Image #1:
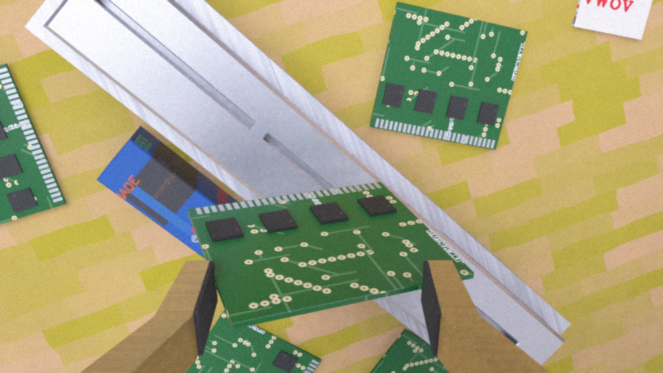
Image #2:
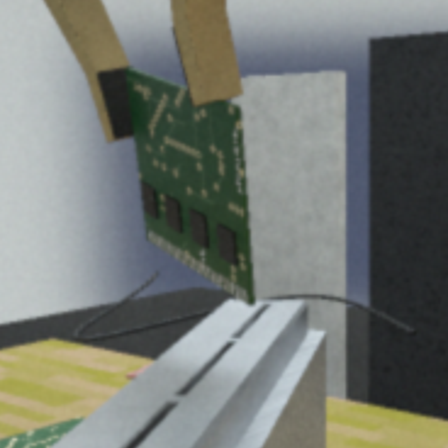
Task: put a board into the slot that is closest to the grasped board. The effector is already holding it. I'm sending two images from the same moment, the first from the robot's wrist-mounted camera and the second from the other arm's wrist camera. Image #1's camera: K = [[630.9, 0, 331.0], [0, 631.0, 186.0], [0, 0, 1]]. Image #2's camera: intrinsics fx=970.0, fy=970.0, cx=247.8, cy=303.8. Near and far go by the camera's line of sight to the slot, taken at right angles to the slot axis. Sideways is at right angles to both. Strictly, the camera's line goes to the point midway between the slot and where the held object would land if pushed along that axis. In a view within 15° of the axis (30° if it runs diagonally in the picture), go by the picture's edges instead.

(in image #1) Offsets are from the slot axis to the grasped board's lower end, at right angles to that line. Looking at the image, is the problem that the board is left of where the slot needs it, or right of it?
It's left of it.
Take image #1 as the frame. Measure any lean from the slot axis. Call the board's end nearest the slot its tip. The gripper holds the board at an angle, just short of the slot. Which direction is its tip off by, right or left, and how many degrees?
Left, 7 degrees
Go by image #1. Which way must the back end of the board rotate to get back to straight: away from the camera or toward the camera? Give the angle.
Toward the camera, 15°
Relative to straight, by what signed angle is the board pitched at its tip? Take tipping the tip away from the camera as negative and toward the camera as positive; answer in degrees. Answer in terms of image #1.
+15°
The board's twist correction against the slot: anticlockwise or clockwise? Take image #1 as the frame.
The twist correction is clockwise.
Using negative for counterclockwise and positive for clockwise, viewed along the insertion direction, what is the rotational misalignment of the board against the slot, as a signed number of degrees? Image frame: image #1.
-43°
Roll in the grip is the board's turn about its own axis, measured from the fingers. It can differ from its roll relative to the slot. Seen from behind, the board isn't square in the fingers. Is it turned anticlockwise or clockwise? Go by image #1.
clockwise
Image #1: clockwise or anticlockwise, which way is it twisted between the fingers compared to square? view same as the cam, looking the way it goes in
clockwise
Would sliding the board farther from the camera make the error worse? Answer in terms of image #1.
No
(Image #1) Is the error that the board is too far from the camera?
No
